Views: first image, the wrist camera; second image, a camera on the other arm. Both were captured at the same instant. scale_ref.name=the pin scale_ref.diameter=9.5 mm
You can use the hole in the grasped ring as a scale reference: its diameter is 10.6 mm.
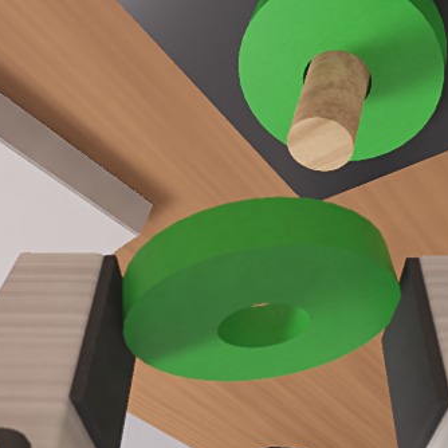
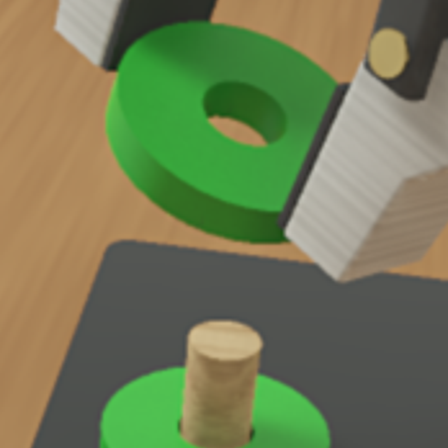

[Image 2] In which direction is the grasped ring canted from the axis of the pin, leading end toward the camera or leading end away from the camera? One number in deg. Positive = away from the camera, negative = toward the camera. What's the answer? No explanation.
+17

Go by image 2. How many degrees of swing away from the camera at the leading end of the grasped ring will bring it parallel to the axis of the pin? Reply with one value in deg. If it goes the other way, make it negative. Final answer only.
-17

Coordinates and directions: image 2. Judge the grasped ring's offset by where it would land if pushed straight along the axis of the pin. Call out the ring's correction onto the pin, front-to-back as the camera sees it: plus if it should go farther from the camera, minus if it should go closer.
-2.4 mm

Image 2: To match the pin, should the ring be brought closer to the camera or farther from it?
Closer

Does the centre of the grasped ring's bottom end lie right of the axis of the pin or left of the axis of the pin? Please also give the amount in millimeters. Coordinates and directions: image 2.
Left, 1.8 mm

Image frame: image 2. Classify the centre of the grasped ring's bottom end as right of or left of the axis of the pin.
Left

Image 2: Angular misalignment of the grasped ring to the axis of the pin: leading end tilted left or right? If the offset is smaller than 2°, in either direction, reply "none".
Left
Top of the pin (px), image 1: [319, 145]
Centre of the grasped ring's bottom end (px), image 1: [256, 283]
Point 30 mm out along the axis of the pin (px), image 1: [272, 323]
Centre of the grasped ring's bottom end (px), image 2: [229, 149]
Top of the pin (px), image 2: [225, 340]
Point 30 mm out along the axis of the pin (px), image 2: [247, 122]
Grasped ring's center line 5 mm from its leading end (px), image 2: [243, 118]
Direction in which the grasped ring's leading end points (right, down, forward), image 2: [-0.29, 0.53, 0.80]
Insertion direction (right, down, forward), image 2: [-0.07, 0.79, 0.61]
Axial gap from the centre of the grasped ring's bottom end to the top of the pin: 25.4 mm
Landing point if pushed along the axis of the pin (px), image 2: [212, 329]
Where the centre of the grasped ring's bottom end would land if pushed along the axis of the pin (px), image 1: [299, 139]
